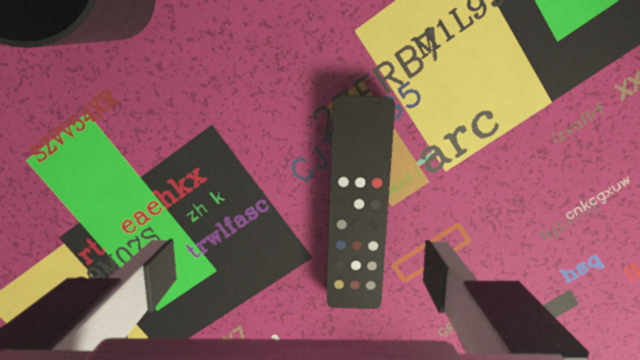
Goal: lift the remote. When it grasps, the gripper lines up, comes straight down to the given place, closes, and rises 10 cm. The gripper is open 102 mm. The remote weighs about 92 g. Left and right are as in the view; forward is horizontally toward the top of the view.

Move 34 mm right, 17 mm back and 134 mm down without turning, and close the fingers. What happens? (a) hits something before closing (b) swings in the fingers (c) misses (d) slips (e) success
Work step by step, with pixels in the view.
Open fingertips: [288, 205] and [425, 205]
Their height above the table: 10 mm
Way in: clear.
The fingers overlap it by 7 mm from their tips.
Width at the pads: 42 mm
Once gripped, the pads press on it head-on.
Weight: about 92 g
Center of mass: [357, 205], 1 mm horizontally from the middle of where it's gripped
The pads can hold that.
Answer: e
